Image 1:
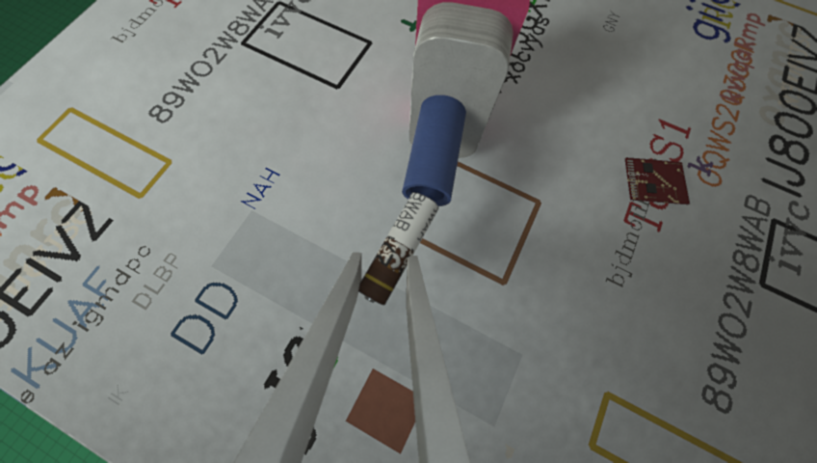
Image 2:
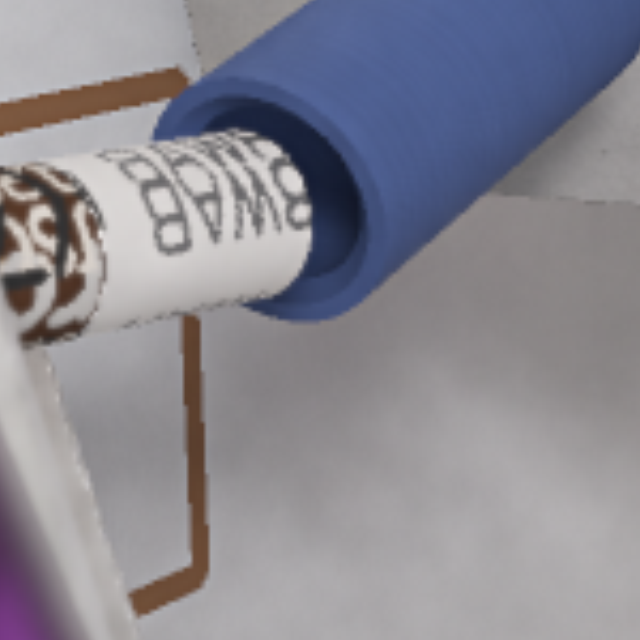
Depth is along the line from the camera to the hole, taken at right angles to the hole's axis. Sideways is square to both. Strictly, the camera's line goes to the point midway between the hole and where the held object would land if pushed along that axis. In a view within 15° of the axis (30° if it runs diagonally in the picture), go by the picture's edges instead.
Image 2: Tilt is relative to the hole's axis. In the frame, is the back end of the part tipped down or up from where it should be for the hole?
up
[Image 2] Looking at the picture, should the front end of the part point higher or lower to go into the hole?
higher
